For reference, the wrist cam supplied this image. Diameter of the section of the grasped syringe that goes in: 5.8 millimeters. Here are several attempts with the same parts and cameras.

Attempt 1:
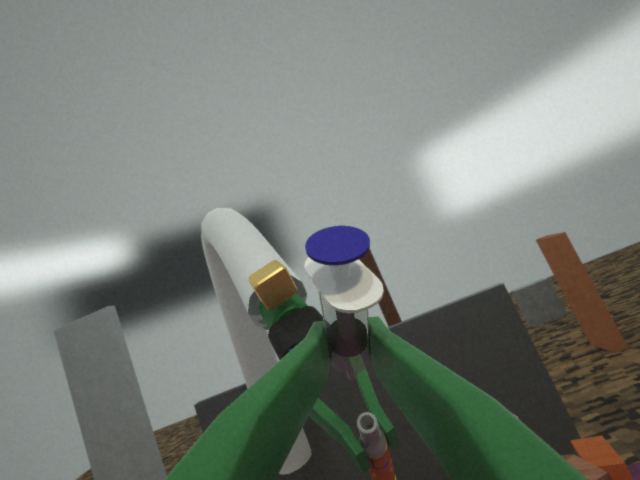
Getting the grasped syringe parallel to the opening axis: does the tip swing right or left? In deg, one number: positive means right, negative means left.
6

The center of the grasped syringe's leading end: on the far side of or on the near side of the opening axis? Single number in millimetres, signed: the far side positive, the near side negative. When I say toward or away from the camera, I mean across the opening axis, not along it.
-1.1

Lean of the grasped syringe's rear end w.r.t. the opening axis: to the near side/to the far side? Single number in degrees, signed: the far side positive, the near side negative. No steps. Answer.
-2

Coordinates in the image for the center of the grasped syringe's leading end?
(352, 376)

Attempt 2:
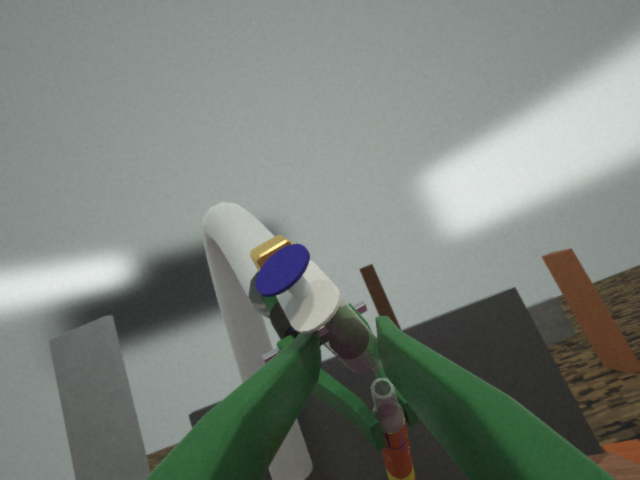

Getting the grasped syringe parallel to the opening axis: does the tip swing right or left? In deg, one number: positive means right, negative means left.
-19

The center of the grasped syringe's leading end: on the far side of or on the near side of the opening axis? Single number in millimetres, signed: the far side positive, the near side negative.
2.7

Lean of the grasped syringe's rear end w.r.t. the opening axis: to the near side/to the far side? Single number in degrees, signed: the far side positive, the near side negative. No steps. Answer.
-9

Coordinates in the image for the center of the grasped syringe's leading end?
(378, 368)

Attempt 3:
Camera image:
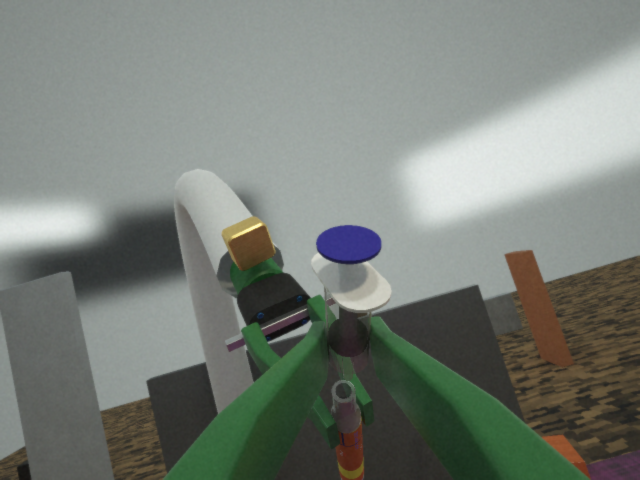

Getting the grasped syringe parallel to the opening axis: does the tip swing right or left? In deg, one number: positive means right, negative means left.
3

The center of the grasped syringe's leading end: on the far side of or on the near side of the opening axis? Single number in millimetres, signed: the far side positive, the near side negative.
3.0

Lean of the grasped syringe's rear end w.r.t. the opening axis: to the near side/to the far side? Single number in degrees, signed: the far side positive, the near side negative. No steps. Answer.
0

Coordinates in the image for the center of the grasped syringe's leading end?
(348, 376)

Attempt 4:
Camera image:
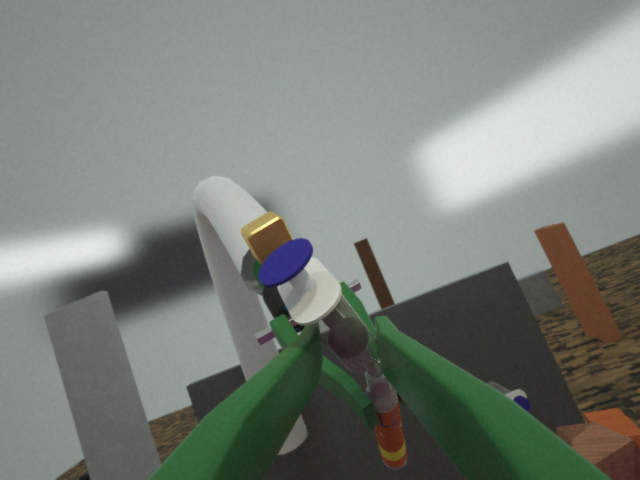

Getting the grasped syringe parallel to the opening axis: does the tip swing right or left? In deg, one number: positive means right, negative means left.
-18

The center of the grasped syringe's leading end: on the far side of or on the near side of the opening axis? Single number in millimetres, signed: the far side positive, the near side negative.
-1.7

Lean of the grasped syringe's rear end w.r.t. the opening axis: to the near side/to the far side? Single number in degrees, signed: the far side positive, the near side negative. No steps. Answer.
0

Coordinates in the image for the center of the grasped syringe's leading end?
(376, 371)

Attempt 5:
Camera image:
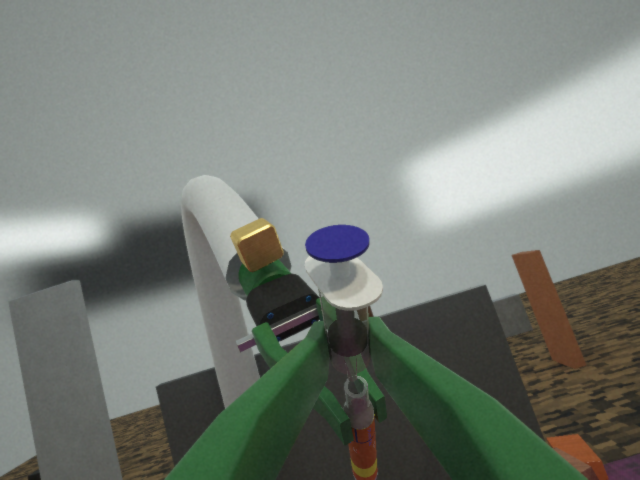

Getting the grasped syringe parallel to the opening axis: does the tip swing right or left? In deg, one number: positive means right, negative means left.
0

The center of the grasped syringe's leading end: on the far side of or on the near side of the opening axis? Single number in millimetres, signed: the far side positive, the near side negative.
0.5

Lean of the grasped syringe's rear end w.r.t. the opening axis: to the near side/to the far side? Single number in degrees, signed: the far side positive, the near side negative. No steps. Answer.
0

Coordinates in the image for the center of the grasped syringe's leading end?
(352, 377)

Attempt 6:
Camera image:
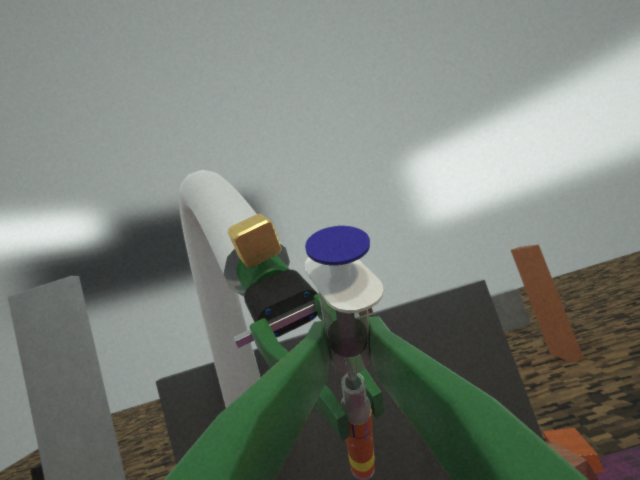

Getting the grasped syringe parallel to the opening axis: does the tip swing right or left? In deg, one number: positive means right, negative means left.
0

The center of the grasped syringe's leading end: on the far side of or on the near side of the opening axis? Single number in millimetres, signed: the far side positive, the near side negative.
0.0

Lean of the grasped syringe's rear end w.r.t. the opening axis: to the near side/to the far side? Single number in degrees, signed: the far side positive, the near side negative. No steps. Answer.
0

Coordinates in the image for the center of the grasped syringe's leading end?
(352, 376)

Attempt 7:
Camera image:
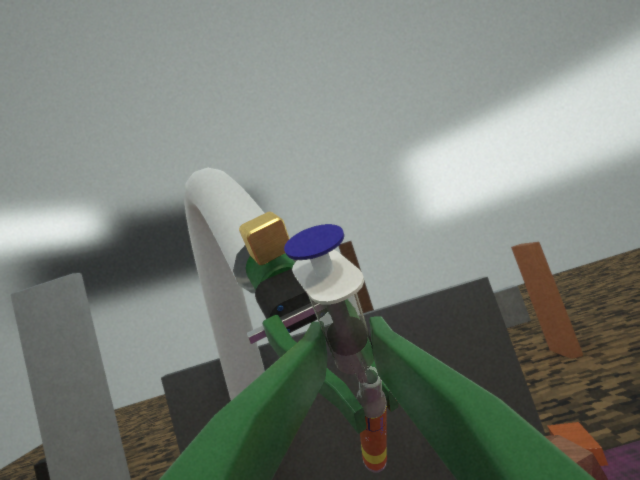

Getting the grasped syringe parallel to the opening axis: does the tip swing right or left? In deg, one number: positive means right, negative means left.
-10

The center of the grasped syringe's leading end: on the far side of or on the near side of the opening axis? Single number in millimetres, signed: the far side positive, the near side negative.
-6.2

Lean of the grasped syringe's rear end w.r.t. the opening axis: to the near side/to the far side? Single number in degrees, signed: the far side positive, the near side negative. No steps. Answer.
5

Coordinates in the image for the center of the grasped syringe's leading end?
(362, 379)
